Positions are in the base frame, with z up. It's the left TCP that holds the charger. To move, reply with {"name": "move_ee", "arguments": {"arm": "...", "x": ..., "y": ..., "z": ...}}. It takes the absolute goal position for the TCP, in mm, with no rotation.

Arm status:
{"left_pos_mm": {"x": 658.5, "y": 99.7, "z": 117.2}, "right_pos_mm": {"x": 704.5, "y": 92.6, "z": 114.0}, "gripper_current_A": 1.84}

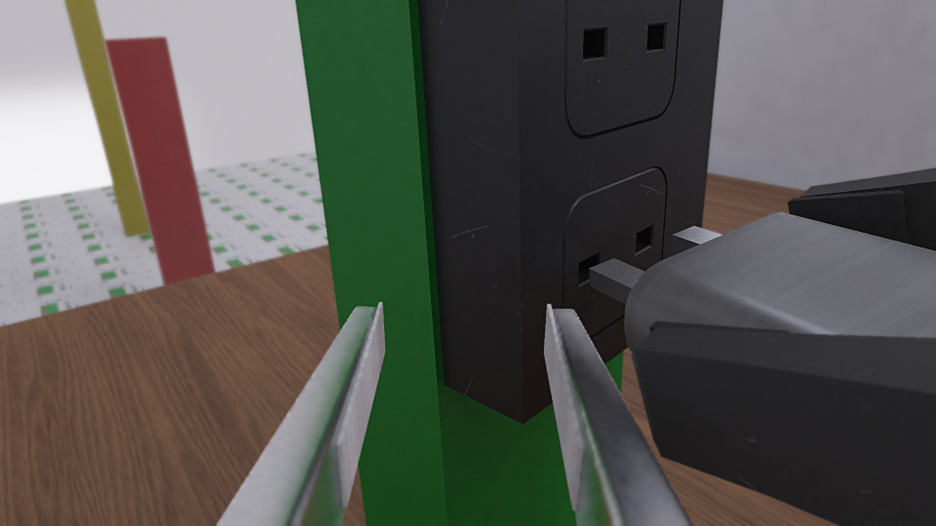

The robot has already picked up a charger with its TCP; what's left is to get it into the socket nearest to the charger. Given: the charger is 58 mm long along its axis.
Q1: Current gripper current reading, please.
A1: 1.84 A
